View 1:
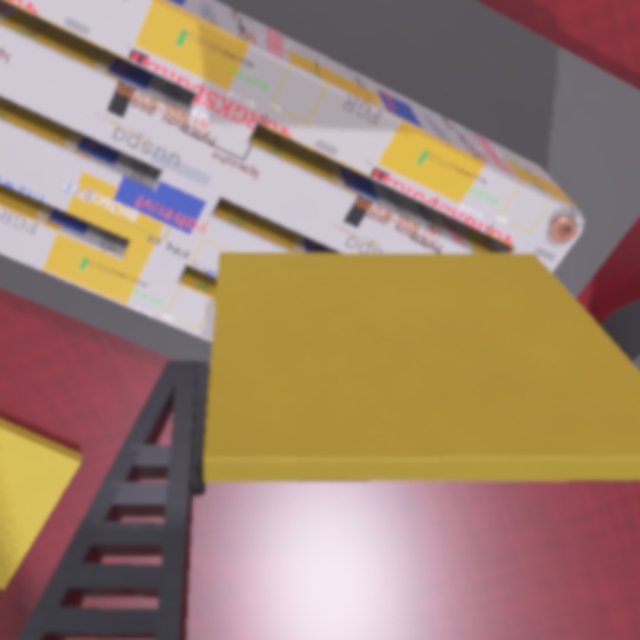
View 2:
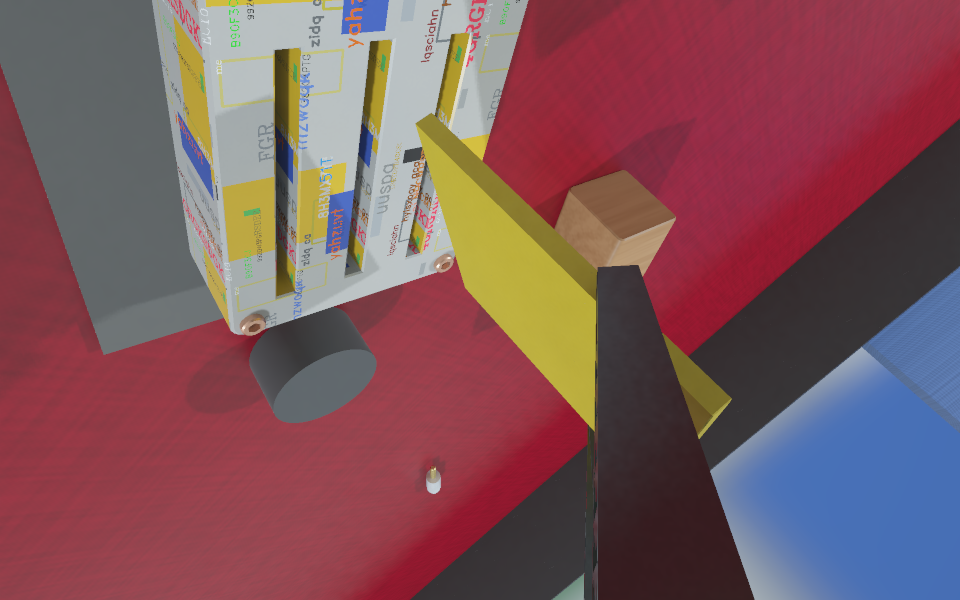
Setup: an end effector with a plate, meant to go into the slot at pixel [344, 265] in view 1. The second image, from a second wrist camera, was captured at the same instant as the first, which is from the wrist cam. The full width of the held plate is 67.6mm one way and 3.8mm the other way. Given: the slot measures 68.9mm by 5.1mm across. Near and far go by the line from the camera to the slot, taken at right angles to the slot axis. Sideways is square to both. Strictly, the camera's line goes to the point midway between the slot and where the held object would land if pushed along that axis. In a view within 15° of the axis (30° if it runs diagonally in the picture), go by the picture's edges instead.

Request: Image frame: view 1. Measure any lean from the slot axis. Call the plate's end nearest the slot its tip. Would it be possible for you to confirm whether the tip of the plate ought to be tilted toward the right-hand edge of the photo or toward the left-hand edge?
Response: It ought to be tilted toward the right-hand edge.
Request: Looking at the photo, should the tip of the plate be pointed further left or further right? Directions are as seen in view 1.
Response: It should be pointed further right.
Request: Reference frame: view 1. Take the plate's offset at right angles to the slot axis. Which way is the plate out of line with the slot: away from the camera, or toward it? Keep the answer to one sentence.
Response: It is out of line toward the camera.
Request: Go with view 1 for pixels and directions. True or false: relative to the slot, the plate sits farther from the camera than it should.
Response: False
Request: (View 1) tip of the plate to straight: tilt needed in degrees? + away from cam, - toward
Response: -3°
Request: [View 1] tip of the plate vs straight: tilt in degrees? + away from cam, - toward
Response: +3°
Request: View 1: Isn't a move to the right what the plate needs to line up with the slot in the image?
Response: No
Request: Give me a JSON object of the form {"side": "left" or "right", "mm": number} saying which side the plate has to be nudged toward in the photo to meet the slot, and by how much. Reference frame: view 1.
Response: {"side": "left", "mm": 7}
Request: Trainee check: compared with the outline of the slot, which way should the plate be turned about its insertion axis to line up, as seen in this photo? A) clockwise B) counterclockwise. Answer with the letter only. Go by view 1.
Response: A
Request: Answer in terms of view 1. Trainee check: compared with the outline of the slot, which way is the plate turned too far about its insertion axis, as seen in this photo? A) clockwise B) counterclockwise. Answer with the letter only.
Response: B
